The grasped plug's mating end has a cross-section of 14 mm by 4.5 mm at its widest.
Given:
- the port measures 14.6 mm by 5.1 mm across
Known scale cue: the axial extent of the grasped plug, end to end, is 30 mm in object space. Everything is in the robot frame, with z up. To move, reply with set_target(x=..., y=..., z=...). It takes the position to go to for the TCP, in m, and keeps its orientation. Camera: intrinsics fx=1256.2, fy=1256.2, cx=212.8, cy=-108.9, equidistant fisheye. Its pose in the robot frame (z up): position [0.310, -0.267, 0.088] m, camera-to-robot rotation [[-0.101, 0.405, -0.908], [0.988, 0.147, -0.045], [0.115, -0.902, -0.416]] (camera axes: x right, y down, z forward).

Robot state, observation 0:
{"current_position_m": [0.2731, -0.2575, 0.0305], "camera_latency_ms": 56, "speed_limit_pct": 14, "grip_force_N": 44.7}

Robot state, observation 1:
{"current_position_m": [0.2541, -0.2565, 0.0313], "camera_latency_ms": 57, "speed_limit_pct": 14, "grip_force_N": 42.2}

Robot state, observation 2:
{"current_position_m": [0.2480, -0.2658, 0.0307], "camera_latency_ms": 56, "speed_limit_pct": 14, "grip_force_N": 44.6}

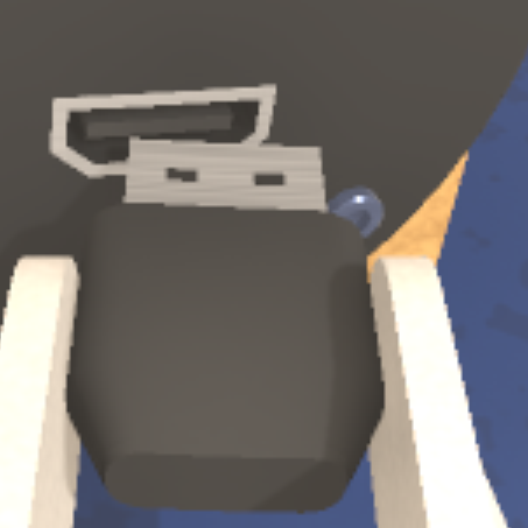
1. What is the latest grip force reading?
44.6 N
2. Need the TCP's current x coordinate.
0.2480 m
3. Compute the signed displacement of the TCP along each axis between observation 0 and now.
[-0.0251, -0.0083, 0.0002]
